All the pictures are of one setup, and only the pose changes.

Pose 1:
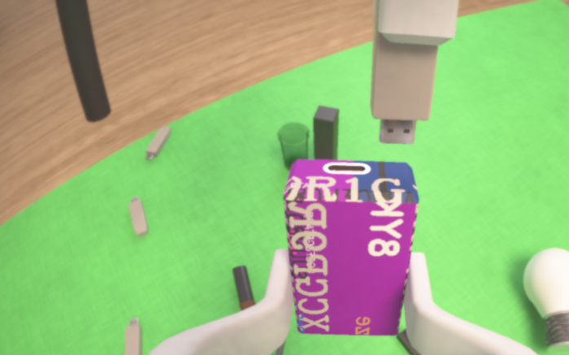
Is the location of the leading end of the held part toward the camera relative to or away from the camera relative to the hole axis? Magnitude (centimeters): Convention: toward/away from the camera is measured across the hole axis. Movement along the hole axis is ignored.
Away, 0.3 cm

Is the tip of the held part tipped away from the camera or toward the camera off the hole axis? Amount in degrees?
0.0°
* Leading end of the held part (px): (396, 141)

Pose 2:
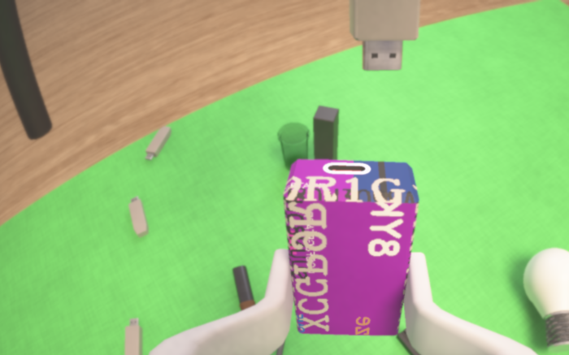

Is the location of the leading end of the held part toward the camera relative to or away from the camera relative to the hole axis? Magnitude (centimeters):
0.0 cm

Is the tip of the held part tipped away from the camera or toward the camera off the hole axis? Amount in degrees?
Away, 1.3°
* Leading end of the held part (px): (382, 69)

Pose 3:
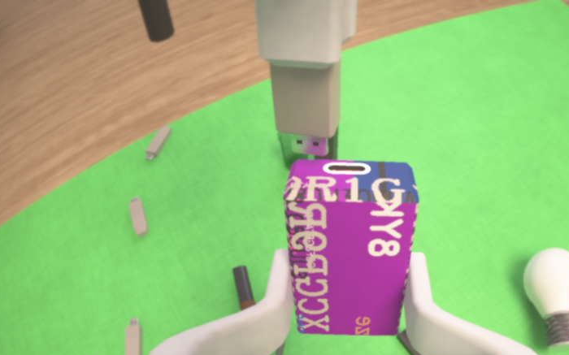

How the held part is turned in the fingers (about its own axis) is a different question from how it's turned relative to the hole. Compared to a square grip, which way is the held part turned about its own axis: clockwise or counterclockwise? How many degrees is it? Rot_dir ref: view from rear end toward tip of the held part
0.0°

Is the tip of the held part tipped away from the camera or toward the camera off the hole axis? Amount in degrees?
Away, 10.3°
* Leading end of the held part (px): (309, 151)

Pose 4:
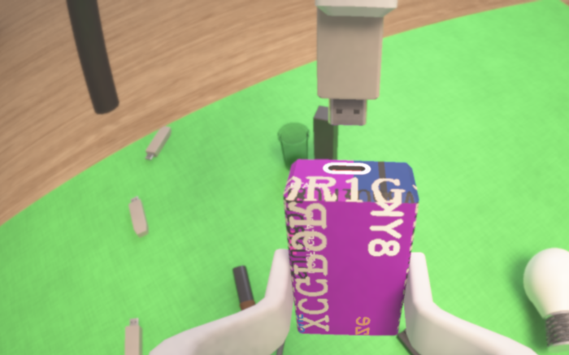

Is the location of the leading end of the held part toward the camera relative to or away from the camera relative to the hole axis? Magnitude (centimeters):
0.0 cm

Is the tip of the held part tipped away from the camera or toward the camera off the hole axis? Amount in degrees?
0.0°
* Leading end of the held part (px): (347, 123)

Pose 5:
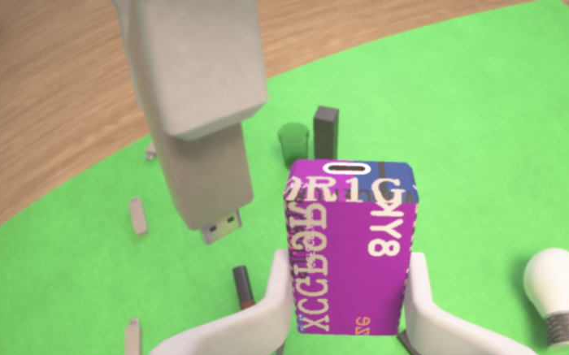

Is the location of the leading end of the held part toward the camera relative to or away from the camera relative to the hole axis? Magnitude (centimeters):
Toward, 2.1 cm

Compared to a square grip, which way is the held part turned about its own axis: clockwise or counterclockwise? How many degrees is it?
Clockwise, 0.4°

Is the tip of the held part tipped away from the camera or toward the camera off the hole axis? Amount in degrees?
Away, 7.1°
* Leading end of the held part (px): (222, 233)

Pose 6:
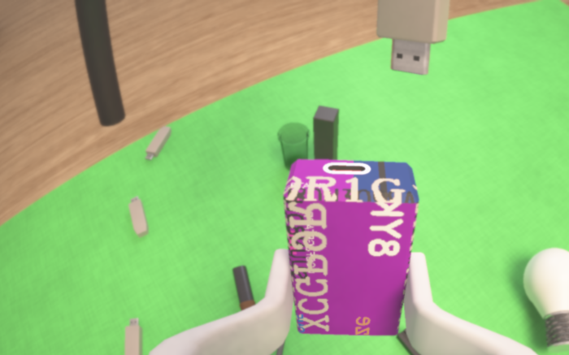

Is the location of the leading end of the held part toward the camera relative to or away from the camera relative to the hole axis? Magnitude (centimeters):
Away, 0.1 cm

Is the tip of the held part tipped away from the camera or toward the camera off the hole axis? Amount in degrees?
Toward, 4.0°
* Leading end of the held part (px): (409, 71)

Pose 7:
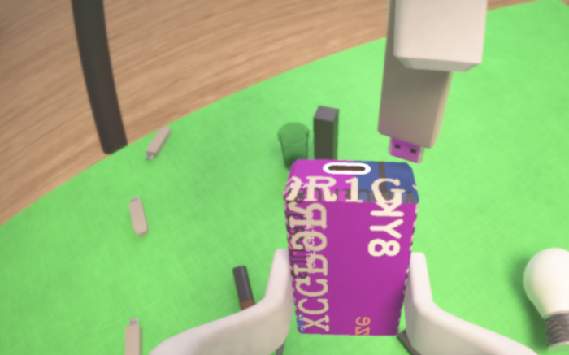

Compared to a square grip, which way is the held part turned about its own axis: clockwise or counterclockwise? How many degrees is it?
Clockwise, 21.7°

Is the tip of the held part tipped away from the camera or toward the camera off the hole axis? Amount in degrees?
Away, 11.3°
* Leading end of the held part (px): (405, 157)

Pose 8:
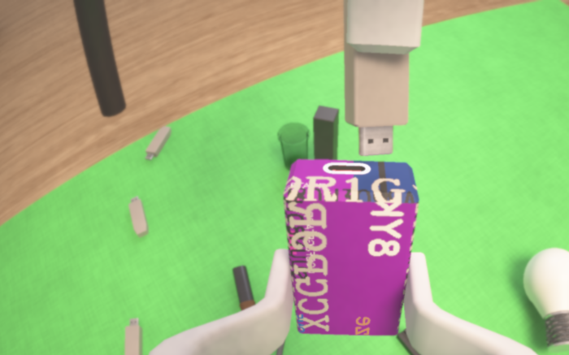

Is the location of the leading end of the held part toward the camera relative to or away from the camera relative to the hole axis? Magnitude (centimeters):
0.0 cm

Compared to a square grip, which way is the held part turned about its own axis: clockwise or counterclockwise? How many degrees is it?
Counterclockwise, 19.3°

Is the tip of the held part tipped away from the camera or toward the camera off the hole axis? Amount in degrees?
Toward, 14.3°
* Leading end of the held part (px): (376, 154)
